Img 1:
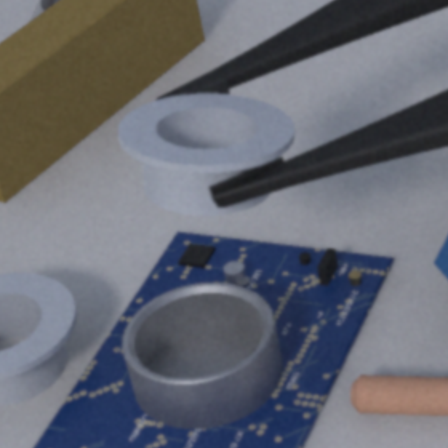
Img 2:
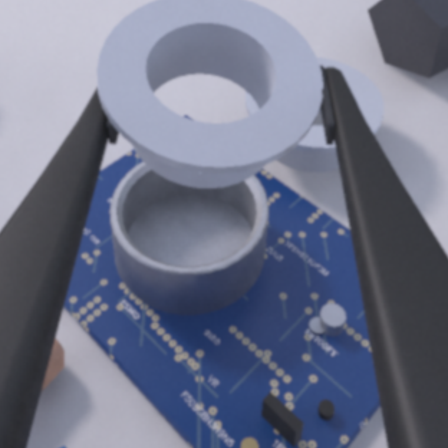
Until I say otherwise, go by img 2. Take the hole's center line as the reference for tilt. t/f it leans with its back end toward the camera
true
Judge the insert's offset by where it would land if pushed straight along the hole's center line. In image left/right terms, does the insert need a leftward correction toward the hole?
Yes
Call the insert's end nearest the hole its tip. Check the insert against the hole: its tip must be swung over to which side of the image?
Right
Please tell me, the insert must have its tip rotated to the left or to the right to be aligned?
To the right.
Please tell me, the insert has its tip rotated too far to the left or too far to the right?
Too far to the left.
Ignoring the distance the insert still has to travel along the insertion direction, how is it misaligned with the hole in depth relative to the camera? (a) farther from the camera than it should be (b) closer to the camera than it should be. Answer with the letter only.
b
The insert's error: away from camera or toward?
Toward the camera.
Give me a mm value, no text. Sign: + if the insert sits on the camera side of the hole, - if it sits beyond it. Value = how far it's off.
12
